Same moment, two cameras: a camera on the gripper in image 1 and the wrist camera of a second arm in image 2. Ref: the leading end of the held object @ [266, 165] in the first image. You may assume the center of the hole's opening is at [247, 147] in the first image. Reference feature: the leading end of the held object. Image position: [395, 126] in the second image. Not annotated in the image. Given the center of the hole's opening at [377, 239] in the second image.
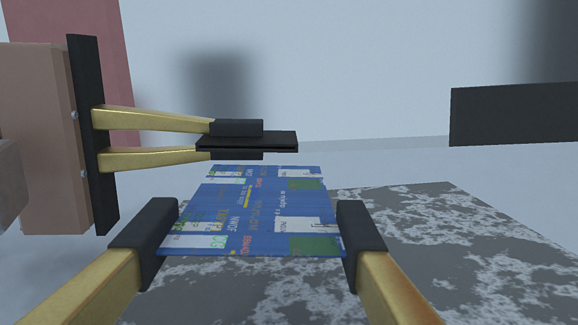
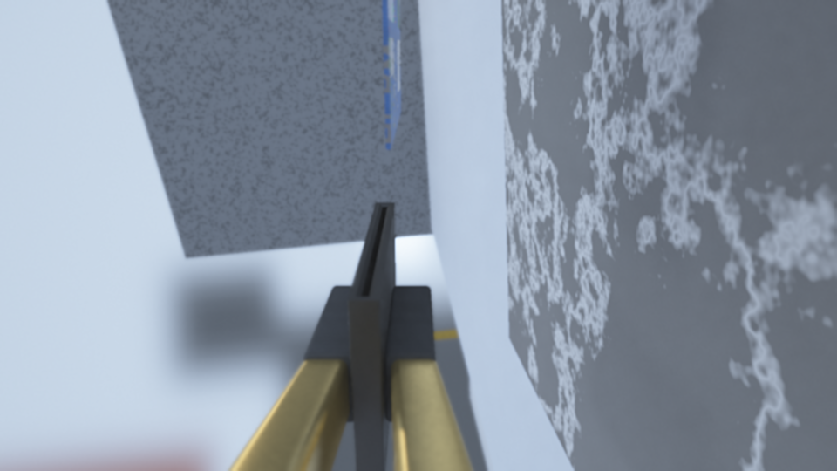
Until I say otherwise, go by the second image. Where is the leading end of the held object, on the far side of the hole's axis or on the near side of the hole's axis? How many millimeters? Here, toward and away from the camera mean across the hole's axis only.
Far side, 11.7 mm

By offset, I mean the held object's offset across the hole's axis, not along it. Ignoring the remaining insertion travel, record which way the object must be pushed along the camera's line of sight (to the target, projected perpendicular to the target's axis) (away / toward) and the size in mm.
Toward, 11.7 mm

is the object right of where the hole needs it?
yes

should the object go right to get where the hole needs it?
no

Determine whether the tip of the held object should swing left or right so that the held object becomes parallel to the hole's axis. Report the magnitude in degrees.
0°

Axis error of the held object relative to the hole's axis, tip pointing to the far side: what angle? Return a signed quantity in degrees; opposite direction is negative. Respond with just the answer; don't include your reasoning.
1
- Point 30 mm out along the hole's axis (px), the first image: [241, 163]
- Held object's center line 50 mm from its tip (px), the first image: [260, 204]
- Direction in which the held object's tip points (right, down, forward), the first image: [-0.01, -0.29, 0.96]
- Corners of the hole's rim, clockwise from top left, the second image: [382, 205], [387, 205], [369, 292], [360, 292]
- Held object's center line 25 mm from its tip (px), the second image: [392, 1]
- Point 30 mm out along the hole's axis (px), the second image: [373, 92]
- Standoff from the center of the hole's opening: 22.0 mm
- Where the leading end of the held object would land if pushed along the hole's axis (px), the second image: [396, 222]
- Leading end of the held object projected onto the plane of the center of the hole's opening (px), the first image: [268, 154]

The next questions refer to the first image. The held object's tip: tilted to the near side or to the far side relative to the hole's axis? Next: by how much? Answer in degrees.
0°
